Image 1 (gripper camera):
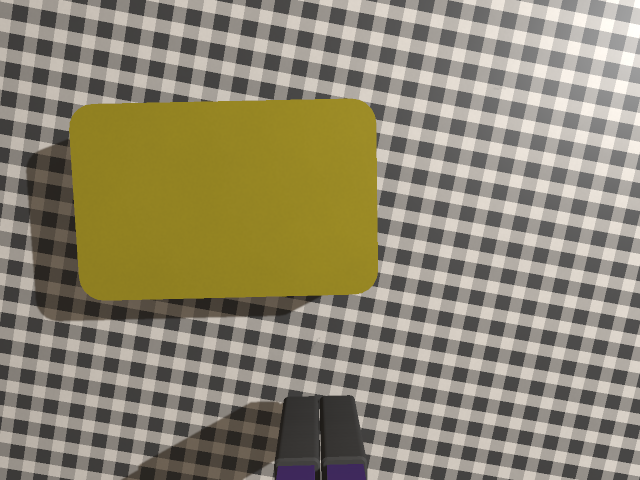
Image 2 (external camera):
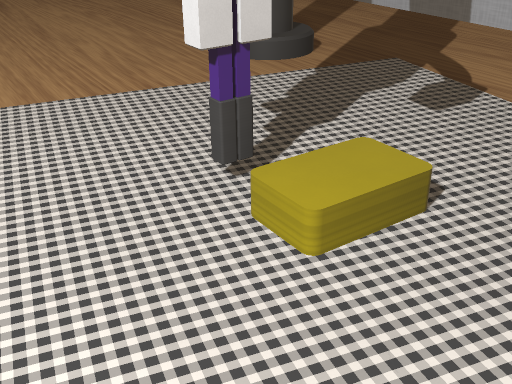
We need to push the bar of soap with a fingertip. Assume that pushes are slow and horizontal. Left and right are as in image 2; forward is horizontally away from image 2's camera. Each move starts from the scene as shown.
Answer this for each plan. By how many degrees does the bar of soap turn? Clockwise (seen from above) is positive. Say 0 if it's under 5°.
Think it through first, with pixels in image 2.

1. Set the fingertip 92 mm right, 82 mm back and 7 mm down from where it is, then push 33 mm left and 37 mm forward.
Center of mass: (340, 190)
Path: (444, 247) to (352, 206)
The line of the push goes through the center of mass.
That leaves almost no lever to turn it.
Answer: 0

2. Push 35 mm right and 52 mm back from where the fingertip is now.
Center of mass: (340, 190)
Path: (232, 157) to (304, 201)
Looking along the push, its line passes 23 mm right of the center of mass.
Pushing on the right turns it counterclockwise.
Answer: -28

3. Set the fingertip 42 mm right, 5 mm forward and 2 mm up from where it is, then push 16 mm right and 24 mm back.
Center of mass: (340, 190)
Path: (308, 149) to (344, 167)
Looking along the push, its line passes 15 mm left of the center of mass.
Pushing on the left turns it clockwise.
Answer: 8
